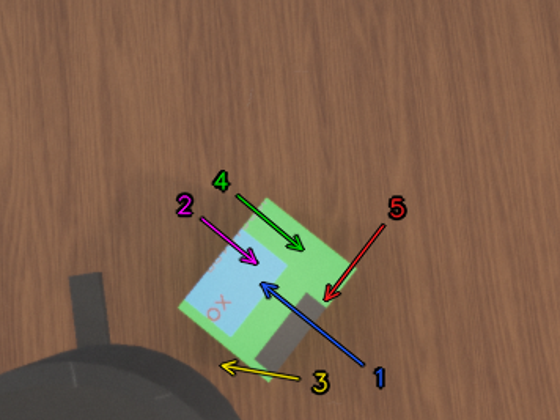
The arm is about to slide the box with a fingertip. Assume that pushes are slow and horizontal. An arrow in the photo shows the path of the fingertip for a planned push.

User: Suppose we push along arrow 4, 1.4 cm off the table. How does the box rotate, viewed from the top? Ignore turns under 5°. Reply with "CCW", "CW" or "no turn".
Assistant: CW
